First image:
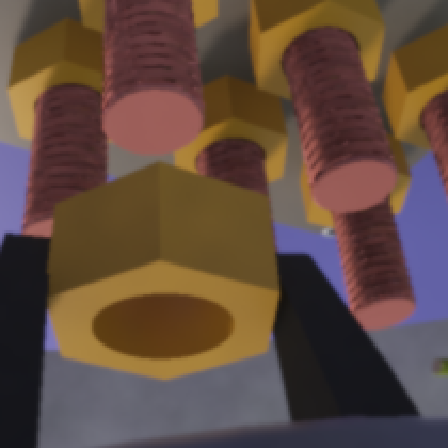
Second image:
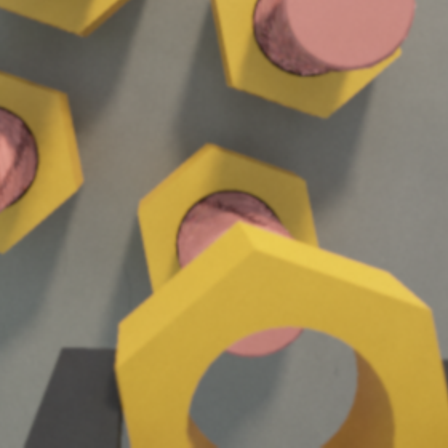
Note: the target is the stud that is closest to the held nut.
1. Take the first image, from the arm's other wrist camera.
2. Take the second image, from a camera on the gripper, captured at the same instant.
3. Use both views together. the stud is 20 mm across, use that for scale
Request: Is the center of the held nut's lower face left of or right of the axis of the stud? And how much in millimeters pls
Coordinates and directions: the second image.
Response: Left, 0.4 mm

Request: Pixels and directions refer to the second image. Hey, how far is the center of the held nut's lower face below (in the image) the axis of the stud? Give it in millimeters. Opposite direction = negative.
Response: 3.8

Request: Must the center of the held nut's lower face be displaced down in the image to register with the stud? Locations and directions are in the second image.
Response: No
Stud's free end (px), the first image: [153, 124]
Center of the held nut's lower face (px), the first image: [163, 235]
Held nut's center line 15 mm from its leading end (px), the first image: [163, 317]
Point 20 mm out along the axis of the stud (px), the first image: [156, 211]
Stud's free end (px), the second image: [250, 292]
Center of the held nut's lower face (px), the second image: [268, 374]
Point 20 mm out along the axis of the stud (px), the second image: [264, 327]
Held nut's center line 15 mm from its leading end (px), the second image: [287, 422]
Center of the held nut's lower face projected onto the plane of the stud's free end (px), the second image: [247, 318]
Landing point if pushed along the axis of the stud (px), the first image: [158, 110]

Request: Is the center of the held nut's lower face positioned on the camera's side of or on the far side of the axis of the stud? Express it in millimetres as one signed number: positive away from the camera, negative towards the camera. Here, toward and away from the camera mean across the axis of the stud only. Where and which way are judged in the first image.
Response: -3.6
